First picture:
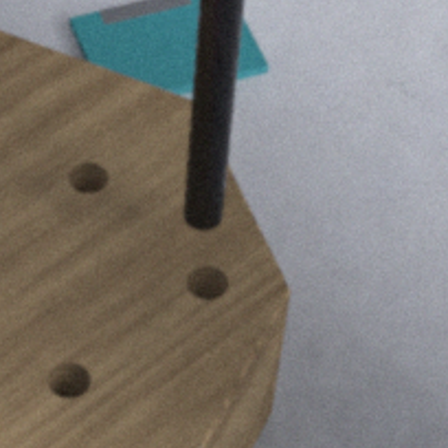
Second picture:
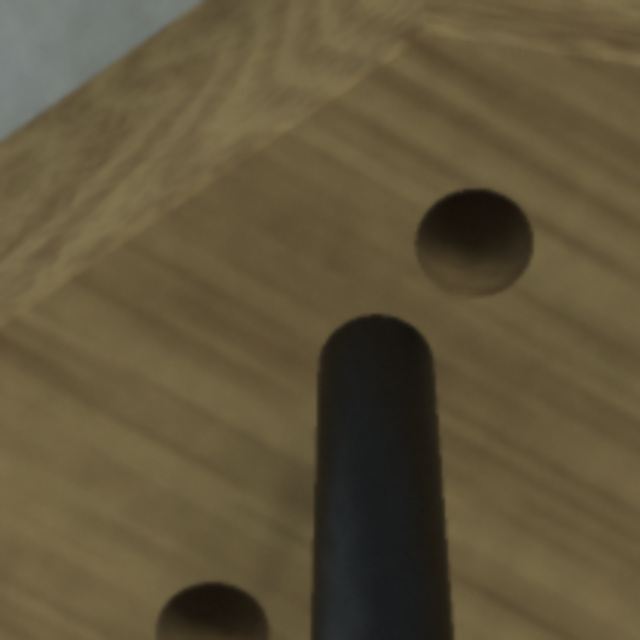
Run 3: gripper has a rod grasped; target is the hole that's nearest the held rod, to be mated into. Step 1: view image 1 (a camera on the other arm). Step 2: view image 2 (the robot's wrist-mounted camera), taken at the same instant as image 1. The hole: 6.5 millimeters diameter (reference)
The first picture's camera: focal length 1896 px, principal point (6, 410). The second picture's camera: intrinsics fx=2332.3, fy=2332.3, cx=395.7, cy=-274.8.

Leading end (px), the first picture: (202, 215)
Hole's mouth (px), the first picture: (207, 282)
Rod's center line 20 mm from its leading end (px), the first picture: (210, 124)
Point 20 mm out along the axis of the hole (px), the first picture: (215, 197)
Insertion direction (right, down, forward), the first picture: [0.03, 0.56, 0.83]
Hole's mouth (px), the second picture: (474, 243)
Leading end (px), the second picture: (376, 368)
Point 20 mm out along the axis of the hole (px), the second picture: (497, 431)
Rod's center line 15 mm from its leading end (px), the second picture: (379, 531)
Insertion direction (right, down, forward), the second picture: [-0.02, -0.22, 0.98]
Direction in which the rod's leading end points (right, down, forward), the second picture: [-0.02, -0.22, 0.98]
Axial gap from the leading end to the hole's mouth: 9 mm
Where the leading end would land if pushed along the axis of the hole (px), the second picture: (374, 290)
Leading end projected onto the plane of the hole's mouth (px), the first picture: (199, 251)
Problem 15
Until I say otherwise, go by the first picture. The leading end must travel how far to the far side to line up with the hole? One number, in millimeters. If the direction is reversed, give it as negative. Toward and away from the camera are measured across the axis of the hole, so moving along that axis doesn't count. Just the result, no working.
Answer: -6
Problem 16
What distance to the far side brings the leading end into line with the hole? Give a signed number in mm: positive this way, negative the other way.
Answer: -6
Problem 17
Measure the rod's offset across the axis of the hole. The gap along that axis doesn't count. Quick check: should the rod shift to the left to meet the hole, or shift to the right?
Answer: It should shift to the right.
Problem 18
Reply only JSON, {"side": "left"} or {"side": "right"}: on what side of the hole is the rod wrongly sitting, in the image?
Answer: {"side": "left"}
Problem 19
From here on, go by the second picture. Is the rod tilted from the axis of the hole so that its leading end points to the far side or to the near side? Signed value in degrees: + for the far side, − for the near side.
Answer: 0
